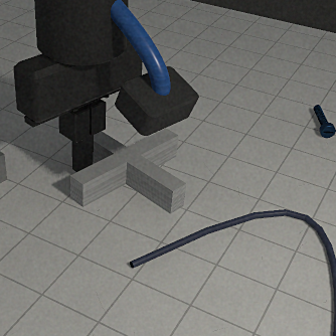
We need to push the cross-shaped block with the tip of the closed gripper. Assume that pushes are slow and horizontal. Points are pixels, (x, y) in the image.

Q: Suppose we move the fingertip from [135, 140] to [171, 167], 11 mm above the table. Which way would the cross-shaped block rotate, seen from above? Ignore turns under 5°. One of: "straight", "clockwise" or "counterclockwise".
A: clockwise
